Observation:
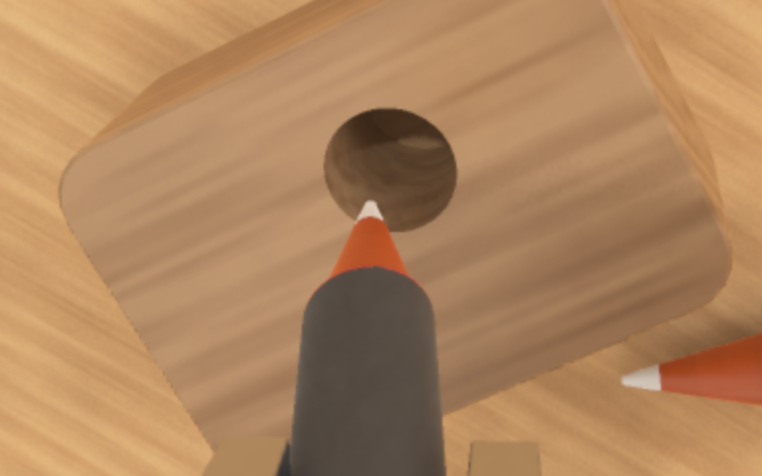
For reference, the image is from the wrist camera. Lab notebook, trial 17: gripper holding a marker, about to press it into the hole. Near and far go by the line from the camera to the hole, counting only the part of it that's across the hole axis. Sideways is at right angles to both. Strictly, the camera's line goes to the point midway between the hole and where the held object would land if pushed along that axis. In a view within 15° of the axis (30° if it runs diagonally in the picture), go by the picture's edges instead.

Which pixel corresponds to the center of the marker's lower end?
(370, 205)
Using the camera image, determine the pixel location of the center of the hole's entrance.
(390, 171)
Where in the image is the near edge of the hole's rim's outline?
(414, 113)
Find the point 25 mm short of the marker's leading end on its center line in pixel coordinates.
(369, 298)
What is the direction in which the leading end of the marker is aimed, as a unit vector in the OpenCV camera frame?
[-0.11, -0.33, 0.94]
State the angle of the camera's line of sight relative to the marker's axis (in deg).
30
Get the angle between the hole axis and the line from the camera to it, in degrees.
26
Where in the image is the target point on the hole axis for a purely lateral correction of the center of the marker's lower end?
(371, 215)
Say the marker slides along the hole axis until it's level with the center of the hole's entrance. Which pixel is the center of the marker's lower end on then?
(389, 161)
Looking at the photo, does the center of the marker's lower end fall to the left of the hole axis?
yes
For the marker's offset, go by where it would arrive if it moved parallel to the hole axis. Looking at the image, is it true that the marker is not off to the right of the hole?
Yes
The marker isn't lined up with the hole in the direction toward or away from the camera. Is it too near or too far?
Too near
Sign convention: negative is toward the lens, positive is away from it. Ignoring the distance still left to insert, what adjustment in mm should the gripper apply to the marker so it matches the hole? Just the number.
1.5
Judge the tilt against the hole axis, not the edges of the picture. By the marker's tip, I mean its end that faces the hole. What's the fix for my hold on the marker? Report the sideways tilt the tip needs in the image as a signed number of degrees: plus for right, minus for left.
11°
